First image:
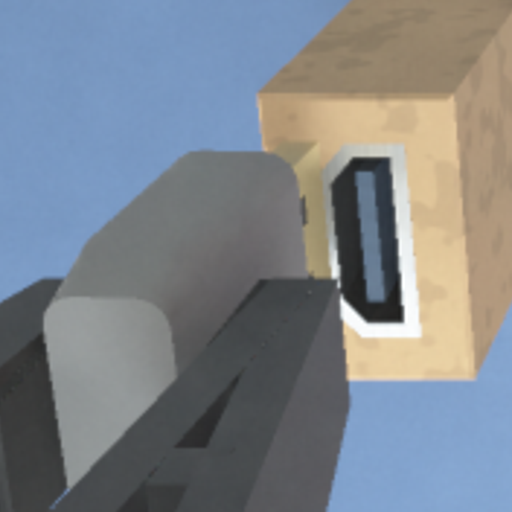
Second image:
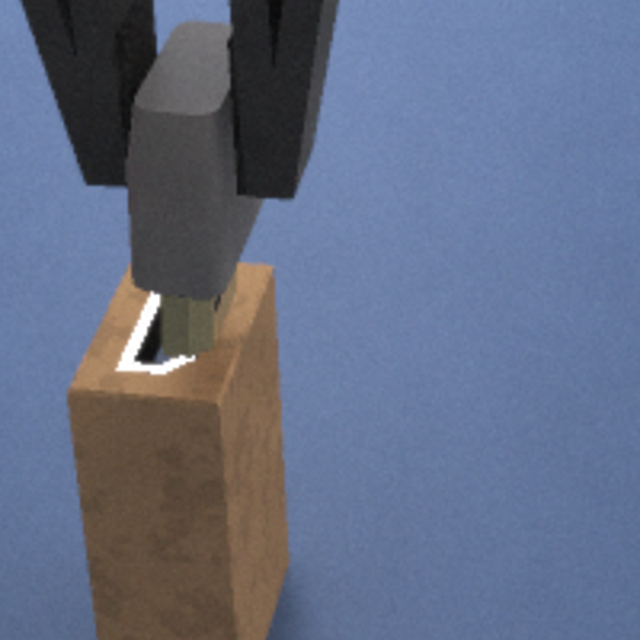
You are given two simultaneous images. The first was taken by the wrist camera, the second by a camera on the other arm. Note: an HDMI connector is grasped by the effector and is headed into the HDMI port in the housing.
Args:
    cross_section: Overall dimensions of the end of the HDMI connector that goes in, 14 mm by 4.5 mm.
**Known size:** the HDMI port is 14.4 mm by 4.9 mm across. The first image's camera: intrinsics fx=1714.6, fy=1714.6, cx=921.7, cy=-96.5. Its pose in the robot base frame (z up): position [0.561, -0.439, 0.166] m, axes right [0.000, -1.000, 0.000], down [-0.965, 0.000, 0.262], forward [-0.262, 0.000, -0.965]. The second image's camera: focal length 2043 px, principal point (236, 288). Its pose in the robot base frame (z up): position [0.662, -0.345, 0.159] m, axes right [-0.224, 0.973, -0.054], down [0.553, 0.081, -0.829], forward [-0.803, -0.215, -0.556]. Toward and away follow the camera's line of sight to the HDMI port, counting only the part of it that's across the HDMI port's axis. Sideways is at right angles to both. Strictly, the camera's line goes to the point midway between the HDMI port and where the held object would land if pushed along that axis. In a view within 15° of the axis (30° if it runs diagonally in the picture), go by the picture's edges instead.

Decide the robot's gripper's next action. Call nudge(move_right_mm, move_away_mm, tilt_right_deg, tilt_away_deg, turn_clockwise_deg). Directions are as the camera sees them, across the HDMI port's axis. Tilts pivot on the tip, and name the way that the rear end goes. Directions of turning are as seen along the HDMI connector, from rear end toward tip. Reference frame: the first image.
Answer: nudge(5.0, 0.0, 2, -2, 0)
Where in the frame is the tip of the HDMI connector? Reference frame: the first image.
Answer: (299, 224)
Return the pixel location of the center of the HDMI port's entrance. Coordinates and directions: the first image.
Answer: (367, 241)
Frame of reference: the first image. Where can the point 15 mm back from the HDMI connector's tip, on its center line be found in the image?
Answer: (213, 322)
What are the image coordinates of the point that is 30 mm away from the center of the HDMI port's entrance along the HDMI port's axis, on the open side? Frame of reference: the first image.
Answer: (216, 459)
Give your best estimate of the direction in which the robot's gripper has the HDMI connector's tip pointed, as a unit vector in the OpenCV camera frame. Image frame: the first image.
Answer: [0.04, -0.27, 0.96]
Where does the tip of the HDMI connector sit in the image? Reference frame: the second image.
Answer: (202, 318)
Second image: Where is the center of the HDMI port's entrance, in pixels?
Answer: (173, 324)
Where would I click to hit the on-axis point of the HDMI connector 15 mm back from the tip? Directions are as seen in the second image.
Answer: (199, 187)
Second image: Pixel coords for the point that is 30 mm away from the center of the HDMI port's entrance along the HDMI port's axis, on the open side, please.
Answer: (150, 58)
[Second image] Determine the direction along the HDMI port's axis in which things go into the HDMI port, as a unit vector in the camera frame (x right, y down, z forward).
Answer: [0.05, 0.83, 0.56]
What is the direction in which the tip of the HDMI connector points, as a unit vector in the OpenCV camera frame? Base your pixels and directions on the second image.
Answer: [0.01, 0.83, 0.56]
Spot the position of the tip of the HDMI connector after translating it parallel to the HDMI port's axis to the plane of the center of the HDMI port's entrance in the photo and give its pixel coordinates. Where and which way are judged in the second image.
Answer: (204, 344)
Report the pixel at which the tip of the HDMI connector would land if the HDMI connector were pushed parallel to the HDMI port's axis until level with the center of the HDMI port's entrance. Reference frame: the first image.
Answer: (313, 206)
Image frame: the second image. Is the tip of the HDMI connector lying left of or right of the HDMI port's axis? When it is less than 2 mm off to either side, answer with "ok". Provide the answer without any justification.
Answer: right
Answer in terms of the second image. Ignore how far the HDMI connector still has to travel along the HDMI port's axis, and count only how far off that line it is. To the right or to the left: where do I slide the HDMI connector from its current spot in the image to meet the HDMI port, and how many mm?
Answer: To the left, 2.9 mm
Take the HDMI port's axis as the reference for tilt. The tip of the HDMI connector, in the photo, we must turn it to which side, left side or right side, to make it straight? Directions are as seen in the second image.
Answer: right
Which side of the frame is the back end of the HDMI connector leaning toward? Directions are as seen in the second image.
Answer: Right
